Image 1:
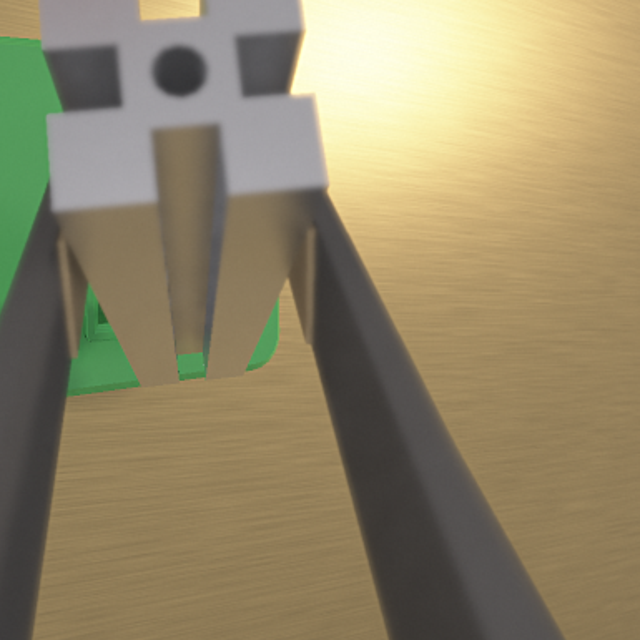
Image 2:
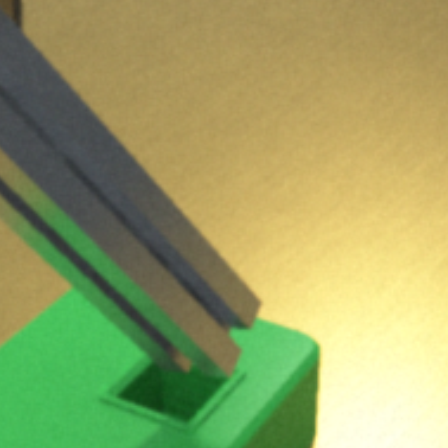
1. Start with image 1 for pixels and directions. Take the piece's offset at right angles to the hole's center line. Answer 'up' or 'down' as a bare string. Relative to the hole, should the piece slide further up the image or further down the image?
up

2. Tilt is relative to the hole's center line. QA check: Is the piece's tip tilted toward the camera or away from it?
The tip is tilted 32° away from the camera.

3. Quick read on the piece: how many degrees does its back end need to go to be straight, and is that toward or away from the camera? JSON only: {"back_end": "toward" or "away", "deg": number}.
{"back_end": "away", "deg": 32}

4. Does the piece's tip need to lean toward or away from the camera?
It needs to lean toward the camera.

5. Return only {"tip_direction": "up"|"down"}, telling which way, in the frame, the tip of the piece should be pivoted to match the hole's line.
{"tip_direction": "up"}

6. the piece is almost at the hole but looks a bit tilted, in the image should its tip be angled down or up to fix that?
its tip should be angled up.

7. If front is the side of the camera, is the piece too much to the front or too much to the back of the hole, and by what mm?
Too much to the back, 3 mm.

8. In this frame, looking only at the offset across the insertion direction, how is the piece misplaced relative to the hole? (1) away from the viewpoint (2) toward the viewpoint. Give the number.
1

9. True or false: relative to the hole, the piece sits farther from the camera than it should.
True

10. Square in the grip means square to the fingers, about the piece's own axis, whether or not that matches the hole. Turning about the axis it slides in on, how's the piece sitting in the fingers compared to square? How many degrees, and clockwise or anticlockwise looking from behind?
3 degrees anticlockwise
